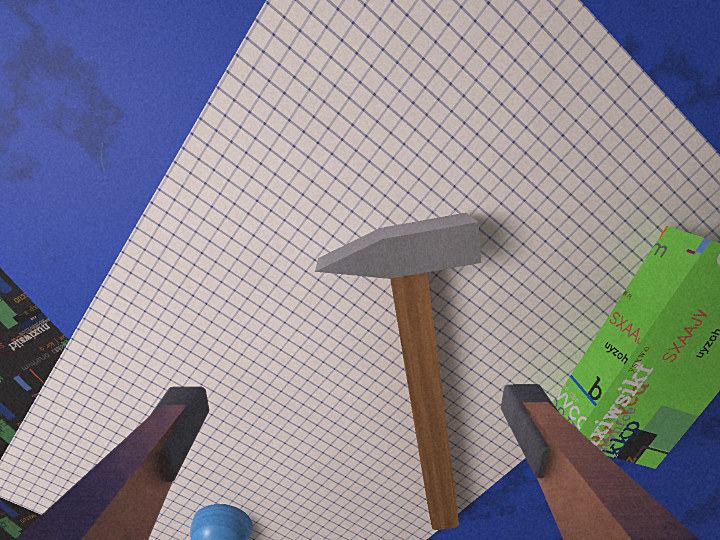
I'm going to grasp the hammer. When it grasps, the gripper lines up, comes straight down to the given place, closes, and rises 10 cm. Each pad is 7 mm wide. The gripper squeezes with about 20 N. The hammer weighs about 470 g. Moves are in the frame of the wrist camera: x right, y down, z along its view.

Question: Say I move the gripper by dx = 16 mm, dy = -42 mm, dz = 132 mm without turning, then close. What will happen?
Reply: A finger hits the hammer on the way in.

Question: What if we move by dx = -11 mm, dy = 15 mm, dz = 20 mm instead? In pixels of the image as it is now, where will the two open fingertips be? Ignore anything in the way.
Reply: [199, 424] and [447, 422]

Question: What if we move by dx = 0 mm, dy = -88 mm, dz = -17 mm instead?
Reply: [179, 56] and [528, 58]
